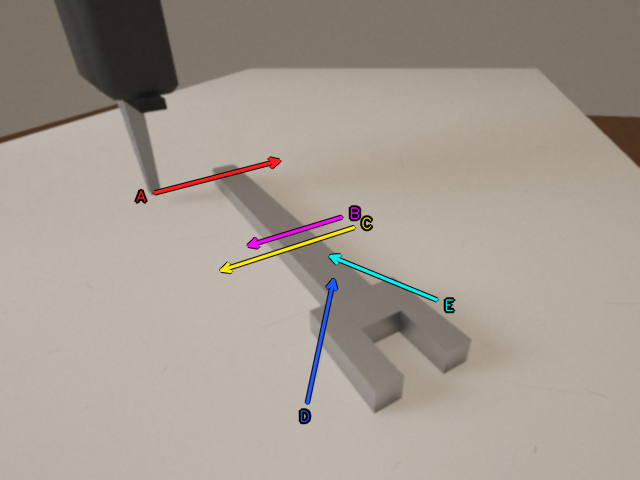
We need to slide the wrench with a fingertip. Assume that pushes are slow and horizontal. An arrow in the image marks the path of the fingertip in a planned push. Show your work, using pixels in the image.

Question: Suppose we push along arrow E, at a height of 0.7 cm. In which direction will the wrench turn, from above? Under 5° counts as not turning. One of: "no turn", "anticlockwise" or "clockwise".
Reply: Center of mass: (292, 241)
Path: (436, 299) to (330, 256)
The line of the push goes through the center of mass.
That leaves almost no lever to turn it.
Answer: no turn
